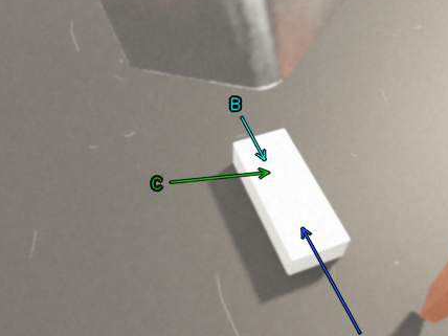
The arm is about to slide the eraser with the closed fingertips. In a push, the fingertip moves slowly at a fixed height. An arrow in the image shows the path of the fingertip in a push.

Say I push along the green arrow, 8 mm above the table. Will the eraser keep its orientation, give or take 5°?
No
